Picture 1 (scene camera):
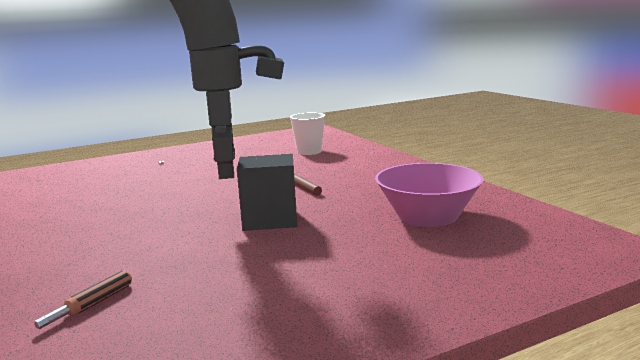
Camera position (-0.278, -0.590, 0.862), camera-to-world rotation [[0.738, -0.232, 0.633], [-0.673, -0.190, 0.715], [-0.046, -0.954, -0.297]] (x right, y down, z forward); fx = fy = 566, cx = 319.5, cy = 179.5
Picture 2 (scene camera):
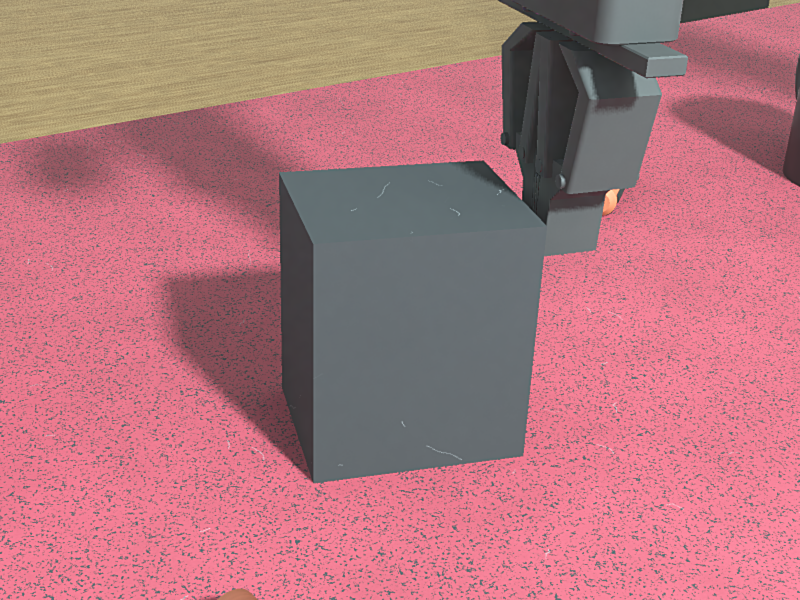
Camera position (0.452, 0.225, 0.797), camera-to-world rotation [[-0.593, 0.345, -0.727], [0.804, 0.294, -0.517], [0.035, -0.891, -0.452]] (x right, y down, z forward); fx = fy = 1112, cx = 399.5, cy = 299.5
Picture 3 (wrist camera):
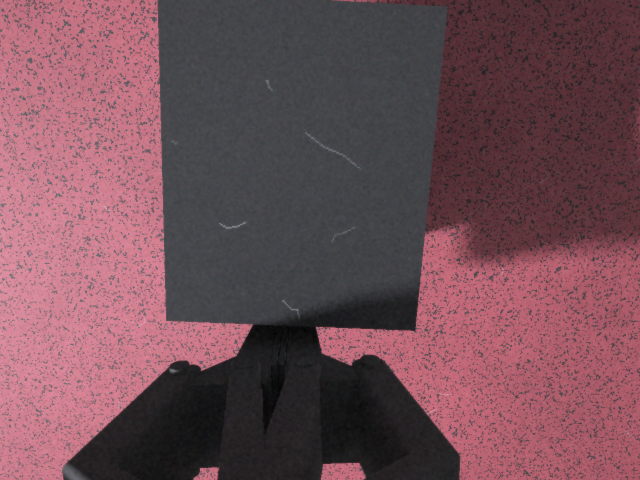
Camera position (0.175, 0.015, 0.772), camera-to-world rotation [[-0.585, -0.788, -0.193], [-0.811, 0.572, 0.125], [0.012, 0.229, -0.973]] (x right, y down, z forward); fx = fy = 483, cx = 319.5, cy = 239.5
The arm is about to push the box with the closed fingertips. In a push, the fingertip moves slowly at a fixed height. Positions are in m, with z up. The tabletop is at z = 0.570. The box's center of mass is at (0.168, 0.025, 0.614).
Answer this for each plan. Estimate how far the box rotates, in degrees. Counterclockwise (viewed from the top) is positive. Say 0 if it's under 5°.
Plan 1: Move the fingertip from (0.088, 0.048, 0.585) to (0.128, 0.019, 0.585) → 8
